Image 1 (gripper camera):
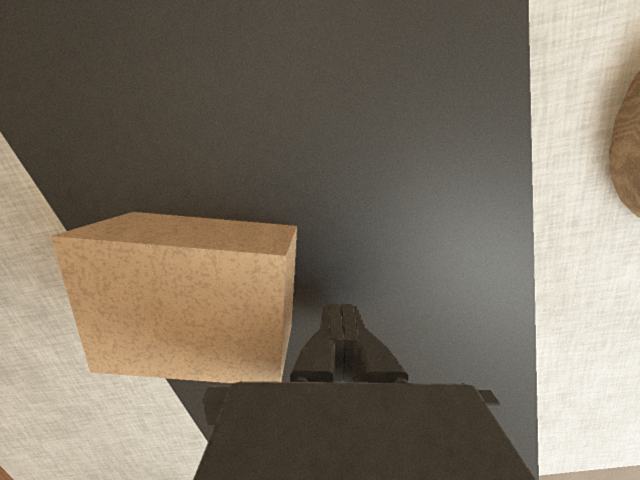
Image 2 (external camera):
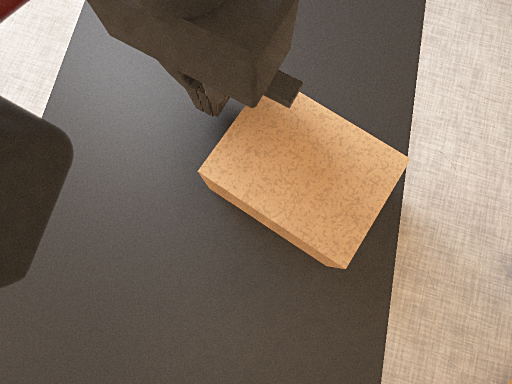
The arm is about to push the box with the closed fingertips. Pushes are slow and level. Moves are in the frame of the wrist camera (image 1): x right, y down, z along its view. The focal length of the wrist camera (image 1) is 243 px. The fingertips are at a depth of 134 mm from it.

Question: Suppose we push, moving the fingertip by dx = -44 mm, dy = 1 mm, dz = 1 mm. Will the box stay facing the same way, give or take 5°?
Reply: No
